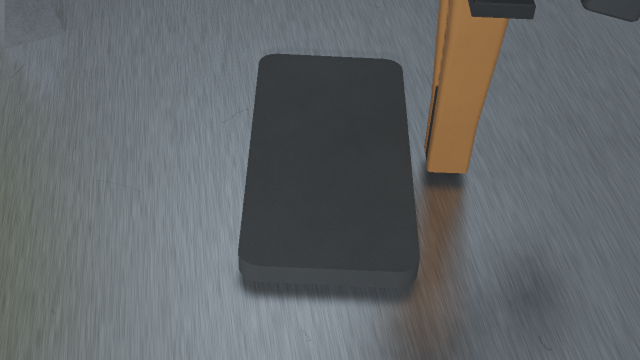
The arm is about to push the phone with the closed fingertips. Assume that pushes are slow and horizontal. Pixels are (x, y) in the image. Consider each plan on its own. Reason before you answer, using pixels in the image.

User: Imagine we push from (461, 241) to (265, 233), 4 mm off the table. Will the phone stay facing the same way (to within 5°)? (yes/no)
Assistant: Center of mass: (329, 156)
Looking along the push, its line passes 54 mm left of the center of mass.
Pushing on the left turns it clockwise.
Answer: no

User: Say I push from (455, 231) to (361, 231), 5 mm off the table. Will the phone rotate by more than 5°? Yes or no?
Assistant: Center of mass: (329, 156)
Looking along the push, its line passes 52 mm left of the center of mass.
Pushing on the left turns it clockwise.
Answer: Yes
